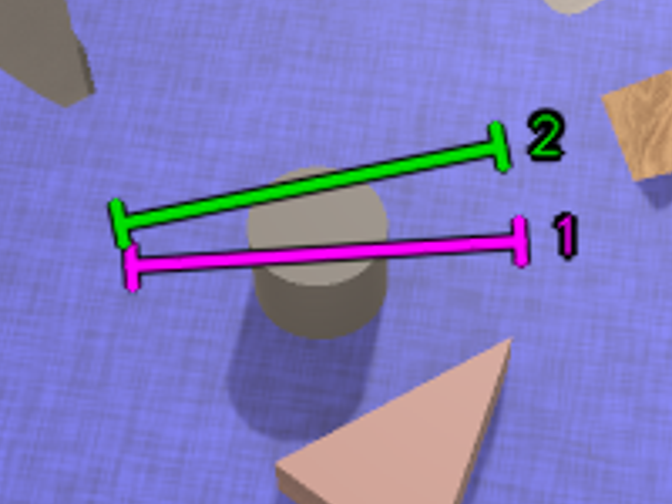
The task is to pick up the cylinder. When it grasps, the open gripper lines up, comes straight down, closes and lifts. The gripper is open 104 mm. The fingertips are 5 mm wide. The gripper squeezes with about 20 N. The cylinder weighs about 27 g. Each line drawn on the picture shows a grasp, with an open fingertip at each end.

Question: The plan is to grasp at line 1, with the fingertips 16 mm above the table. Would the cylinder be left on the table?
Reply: No.
